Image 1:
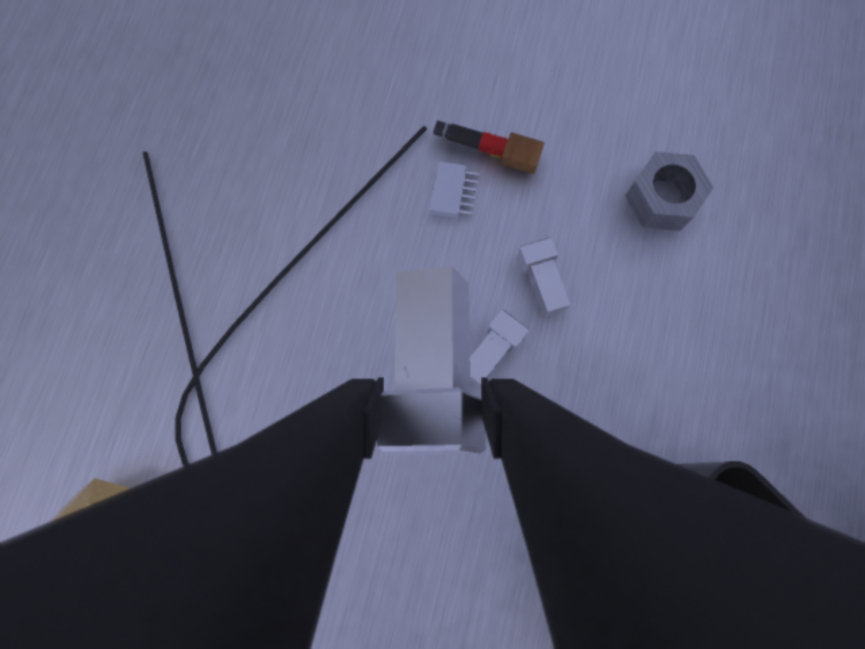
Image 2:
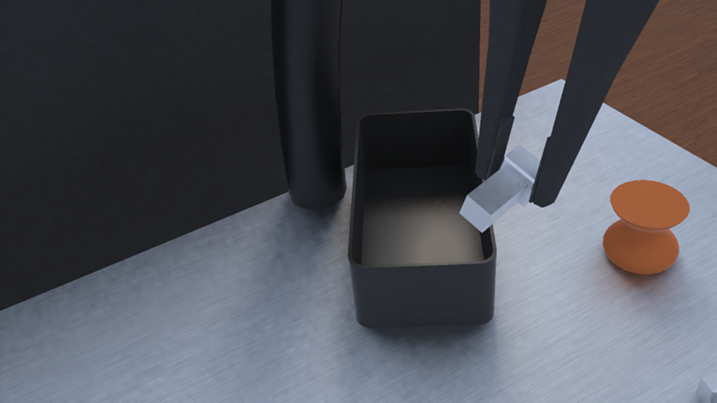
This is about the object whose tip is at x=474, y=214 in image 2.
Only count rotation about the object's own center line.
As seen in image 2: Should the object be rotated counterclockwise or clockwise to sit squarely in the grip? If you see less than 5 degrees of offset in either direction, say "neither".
Counterclockwise
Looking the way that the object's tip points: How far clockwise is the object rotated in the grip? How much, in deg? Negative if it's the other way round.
-19.6
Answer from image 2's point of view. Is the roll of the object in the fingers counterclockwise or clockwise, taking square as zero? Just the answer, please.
Clockwise
